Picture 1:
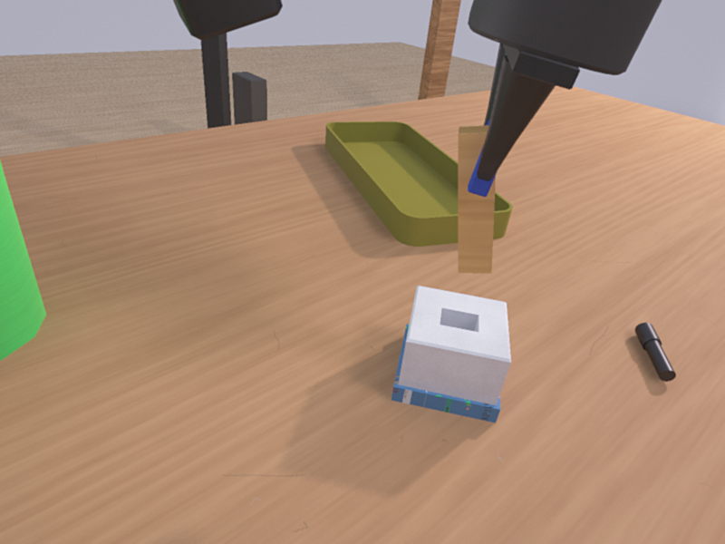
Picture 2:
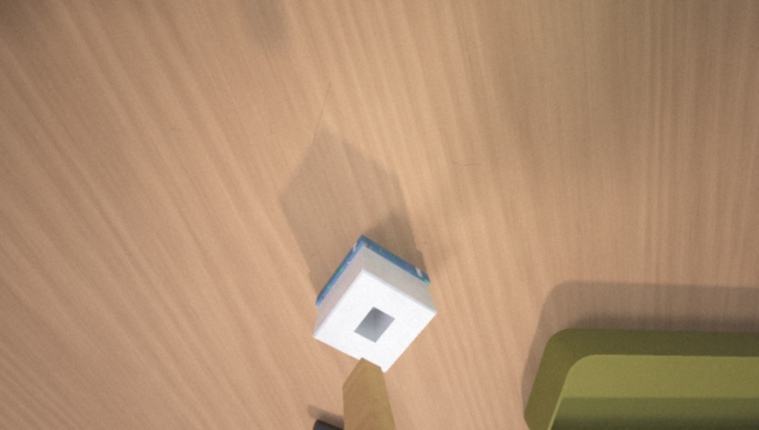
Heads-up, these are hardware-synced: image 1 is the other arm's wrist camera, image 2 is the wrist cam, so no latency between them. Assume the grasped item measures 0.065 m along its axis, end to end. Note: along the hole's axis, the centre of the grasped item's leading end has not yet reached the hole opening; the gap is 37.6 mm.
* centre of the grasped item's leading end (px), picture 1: (474, 267)
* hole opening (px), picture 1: (459, 319)
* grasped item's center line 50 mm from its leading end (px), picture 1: (476, 164)
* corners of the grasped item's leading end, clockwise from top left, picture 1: (459, 261), (491, 262), (491, 273), (458, 272)
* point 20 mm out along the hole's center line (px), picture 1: (467, 288)
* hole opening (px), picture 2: (374, 325)
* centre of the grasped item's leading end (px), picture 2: (361, 375)
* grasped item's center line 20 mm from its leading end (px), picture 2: (367, 414)
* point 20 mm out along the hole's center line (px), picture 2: (376, 352)
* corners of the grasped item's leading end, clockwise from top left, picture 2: (361, 356), (381, 366), (362, 394), (342, 385)
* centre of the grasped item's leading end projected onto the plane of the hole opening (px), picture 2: (361, 318)
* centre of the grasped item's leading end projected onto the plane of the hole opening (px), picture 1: (459, 329)
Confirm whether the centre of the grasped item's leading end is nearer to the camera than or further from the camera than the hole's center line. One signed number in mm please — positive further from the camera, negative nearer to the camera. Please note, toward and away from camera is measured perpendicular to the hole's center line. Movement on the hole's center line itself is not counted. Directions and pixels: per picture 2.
-5.1
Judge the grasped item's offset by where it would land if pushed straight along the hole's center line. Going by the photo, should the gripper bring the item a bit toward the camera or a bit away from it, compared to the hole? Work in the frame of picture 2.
A bit away from the camera, 5.1 mm.
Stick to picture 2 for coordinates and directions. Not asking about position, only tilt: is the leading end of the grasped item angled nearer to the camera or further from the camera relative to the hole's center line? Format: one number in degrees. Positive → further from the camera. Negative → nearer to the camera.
10
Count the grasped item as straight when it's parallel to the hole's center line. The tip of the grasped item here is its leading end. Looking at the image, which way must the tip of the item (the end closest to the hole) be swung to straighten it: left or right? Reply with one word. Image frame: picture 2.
right
